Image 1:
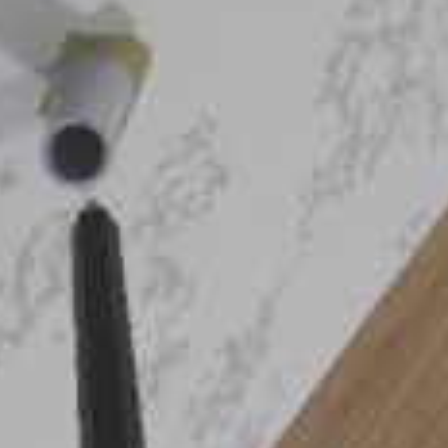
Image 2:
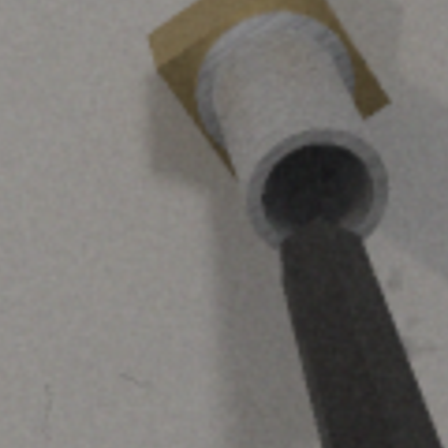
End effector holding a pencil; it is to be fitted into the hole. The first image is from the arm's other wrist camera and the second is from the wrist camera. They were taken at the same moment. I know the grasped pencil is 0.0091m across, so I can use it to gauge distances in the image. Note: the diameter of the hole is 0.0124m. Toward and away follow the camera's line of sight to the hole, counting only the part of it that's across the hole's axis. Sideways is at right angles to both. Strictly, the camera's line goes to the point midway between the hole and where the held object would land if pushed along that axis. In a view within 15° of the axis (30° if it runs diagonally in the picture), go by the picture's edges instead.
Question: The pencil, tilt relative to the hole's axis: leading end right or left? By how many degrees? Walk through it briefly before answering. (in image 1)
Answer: Leading end at (92, 197)
50 mm back along its center line: (104, 351)
If it were straight, that would be at (65, 331)
The difference has a component of 42.4 px right
At about 6.42 px/mm, that's 42.4 / 6.42 = 6.6 mm
Its tail end leans asin(6.6 / 50) = 8° that way, so its leading end points left
So: 8° left
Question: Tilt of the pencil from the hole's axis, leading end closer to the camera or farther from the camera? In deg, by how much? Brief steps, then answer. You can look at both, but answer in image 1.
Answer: Leading end at (92, 197)
50 mm back along its center line: (104, 351)
If it were straight, that would be at (65, 331)
The difference has a component of 12.3 px farther from the camera
At about 6.38 px/mm, that's 12.3 / 6.38 = 1.9 mm
Its tail end leans asin(1.9 / 50) = 2° that way, so its leading end points closer to the camera
So: 2° closer
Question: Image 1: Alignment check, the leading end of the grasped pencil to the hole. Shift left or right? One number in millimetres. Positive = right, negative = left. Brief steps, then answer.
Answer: Leading end at (92, 197), hole at (77, 153)
Gap along the axis ≈ 20.6 mm
Pushed straight in, it lands at (100, 157)
Its miss has a component of 23.4 px right
Scale that way ≈ 4.69 px/mm
Offset = 23.4 / 4.69 = 5.0 mm
So: -5.0
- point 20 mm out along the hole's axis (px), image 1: (67, 191)
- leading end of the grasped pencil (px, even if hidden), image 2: (312, 232)
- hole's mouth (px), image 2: (317, 195)
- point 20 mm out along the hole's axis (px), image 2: (343, 260)
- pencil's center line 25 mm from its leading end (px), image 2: (331, 295)
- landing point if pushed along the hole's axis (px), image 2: (287, 166)
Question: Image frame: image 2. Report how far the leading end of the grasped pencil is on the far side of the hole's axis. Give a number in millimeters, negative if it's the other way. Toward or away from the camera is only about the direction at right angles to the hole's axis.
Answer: -4.6
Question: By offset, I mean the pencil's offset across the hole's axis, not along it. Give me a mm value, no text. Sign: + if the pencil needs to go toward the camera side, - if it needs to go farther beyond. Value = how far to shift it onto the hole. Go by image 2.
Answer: -4.6
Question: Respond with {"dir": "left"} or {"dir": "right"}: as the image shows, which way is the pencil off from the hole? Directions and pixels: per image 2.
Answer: {"dir": "left"}
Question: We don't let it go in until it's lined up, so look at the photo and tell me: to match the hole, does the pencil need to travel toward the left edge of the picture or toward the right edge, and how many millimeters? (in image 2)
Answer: Toward the right edge, 2.0 mm
